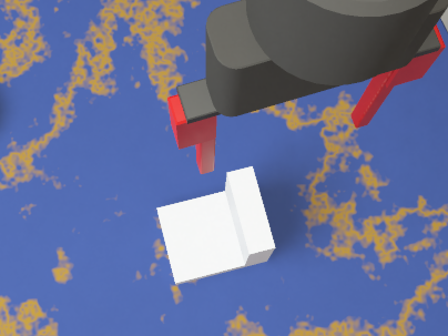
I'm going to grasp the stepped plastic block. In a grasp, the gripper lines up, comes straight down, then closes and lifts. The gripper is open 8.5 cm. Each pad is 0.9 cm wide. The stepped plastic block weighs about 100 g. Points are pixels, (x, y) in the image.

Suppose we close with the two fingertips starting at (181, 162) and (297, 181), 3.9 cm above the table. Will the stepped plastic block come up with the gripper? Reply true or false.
false
